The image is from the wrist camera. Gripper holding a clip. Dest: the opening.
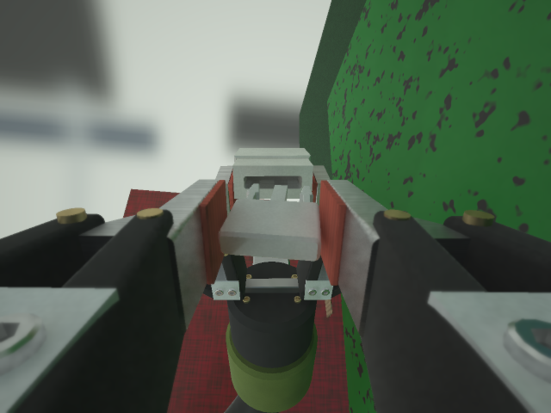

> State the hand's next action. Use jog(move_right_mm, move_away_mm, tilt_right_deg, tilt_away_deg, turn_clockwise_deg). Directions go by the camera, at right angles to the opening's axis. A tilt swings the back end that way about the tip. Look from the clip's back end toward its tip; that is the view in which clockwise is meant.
jog(-3.3, -0.4, 9, -7, 0)
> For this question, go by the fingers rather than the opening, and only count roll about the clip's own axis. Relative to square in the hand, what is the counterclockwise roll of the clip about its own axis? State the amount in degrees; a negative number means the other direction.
1
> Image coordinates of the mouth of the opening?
(272, 182)
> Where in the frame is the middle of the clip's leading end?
(281, 190)
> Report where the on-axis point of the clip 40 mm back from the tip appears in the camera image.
(267, 247)
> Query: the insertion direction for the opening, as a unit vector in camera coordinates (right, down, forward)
[0.00, -0.37, 0.93]
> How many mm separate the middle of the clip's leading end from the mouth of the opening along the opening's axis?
13 mm
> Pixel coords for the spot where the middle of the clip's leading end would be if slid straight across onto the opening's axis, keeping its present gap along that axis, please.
(273, 190)
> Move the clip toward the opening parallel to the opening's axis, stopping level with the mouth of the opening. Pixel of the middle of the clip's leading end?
(279, 182)
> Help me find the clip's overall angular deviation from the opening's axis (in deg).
11 degrees
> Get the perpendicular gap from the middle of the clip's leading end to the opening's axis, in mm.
3 mm
